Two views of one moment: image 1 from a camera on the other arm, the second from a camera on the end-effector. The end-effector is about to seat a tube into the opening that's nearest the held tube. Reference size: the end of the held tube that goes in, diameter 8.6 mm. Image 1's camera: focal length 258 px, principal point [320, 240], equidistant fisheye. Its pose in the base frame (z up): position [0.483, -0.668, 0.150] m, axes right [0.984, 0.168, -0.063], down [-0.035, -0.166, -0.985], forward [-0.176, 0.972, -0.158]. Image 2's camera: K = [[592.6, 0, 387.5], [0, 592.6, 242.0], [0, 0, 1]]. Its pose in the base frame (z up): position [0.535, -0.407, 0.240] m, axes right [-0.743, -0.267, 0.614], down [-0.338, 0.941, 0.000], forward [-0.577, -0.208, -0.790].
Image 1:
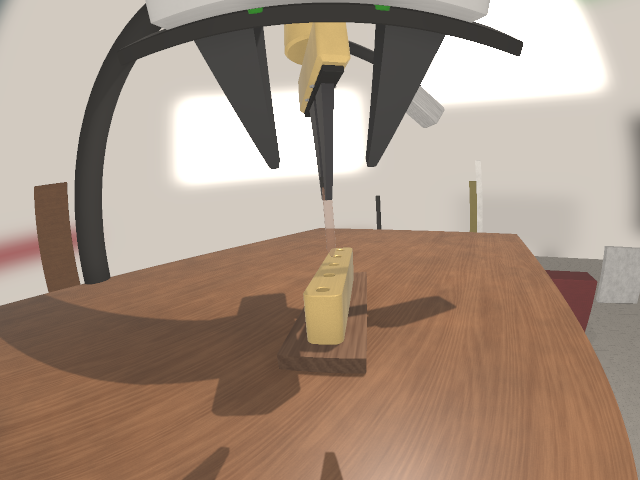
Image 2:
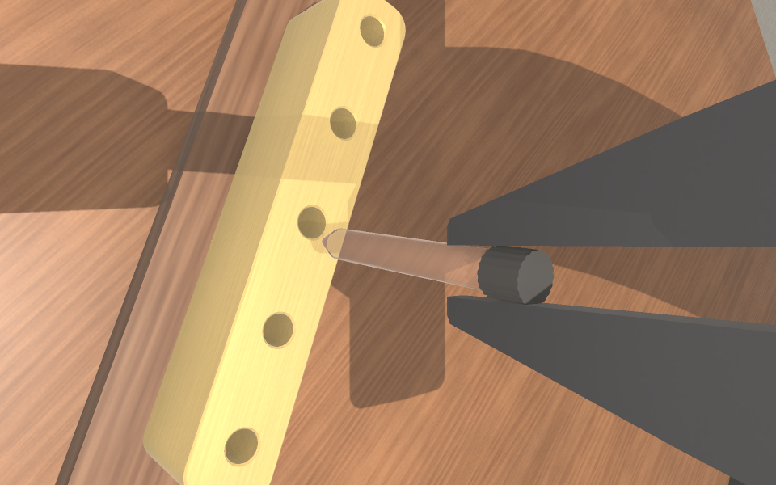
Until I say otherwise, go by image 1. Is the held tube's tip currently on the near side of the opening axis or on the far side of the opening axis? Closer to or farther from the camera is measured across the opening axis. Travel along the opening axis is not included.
far side

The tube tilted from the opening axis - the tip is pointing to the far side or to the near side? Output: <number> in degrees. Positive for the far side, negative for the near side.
-5

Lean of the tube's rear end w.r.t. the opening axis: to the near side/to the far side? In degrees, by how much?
far side, 5 deg

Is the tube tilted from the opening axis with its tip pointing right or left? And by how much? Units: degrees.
right, 1 deg

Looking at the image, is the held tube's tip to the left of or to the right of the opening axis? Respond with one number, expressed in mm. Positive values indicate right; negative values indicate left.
-1

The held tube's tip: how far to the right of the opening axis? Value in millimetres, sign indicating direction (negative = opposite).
-1
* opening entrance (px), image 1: [333, 264]
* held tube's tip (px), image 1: [332, 256]
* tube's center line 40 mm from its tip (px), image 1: [328, 213]
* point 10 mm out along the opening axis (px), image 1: [333, 253]
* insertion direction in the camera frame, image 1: [0.06, 0.99, 0.16]
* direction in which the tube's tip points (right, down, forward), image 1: [0.08, 0.99, 0.06]
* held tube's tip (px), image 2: [325, 241]
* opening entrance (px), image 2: [313, 222]
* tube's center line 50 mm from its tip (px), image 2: [447, 262]
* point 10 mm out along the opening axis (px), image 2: [331, 221]
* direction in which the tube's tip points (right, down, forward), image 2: [-0.61, -0.09, 0.78]
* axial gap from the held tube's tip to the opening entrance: 6 mm
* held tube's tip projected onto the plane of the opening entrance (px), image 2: [313, 241]
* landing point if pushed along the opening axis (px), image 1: [332, 263]
